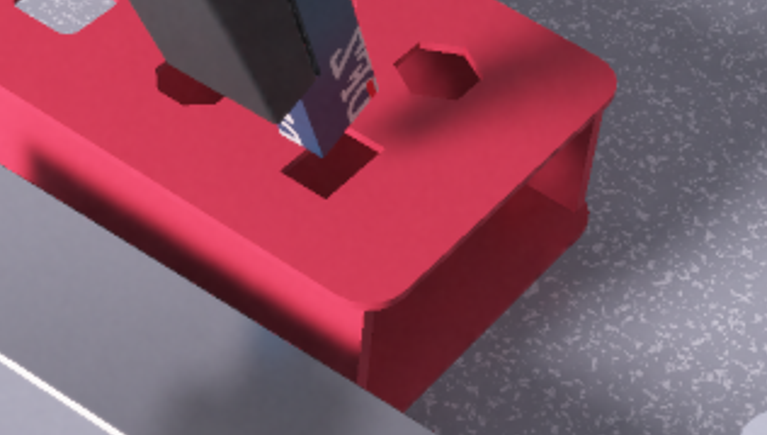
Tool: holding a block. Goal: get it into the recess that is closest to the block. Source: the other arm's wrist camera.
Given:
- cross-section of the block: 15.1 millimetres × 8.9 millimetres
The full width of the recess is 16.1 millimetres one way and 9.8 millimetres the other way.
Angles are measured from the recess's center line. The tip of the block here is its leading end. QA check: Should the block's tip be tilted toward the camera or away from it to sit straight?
The tip should be tilted 16° toward the camera.

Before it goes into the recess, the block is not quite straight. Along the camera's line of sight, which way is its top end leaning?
Toward the camera

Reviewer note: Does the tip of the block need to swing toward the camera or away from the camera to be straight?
The tip needs to swing 16° toward the camera.

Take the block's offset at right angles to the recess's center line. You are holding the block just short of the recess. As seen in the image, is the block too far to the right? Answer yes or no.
No

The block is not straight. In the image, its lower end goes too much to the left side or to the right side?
right

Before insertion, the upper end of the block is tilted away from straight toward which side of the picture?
Left

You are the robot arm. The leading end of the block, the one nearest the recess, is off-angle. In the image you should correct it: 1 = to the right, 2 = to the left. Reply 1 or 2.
2
